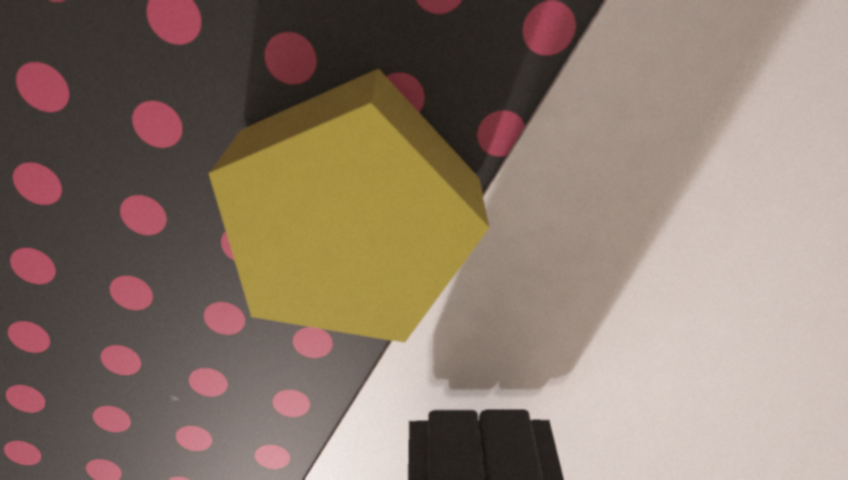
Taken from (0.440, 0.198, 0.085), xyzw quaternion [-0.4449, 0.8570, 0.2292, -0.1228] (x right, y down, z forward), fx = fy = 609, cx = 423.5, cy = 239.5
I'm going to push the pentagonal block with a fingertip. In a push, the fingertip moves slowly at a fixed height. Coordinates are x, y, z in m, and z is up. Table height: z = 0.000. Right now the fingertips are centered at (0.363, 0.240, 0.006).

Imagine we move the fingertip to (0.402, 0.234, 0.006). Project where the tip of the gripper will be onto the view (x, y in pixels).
(374, 270)

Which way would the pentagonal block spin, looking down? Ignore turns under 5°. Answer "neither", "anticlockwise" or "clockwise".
neither
